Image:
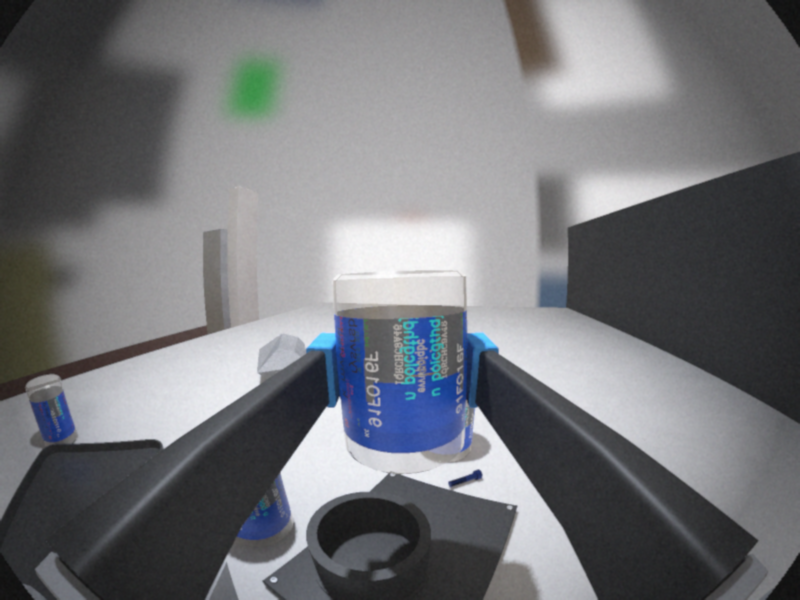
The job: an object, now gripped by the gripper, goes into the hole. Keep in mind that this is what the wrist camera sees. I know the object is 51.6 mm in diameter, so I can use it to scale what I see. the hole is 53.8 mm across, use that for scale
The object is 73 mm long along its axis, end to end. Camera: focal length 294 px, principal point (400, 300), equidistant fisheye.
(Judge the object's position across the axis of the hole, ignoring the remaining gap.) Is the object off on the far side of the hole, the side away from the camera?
Yes
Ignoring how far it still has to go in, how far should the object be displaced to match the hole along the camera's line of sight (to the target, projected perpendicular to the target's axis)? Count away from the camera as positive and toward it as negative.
-4.7 mm
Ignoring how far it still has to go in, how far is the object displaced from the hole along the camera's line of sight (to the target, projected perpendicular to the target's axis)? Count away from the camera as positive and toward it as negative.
+4.7 mm
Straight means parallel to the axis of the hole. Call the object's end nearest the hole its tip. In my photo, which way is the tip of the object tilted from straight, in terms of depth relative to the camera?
Toward the camera
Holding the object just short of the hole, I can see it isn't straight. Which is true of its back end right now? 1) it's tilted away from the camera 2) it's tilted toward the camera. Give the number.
1
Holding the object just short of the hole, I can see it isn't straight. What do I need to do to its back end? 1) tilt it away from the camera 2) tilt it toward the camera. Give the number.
2
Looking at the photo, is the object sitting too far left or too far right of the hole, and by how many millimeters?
Too far right, 19.1 mm
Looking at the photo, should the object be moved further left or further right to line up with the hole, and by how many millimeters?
Further left, 19.1 mm
